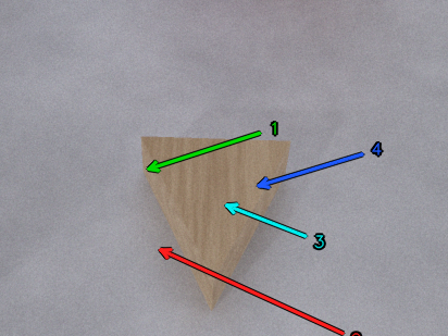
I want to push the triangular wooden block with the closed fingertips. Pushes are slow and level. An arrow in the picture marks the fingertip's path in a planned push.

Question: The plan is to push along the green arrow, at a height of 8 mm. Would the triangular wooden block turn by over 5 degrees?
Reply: Yes

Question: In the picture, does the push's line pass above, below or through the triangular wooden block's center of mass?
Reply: Above it

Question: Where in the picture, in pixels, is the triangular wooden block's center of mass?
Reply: (214, 198)

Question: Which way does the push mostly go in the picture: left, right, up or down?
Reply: left
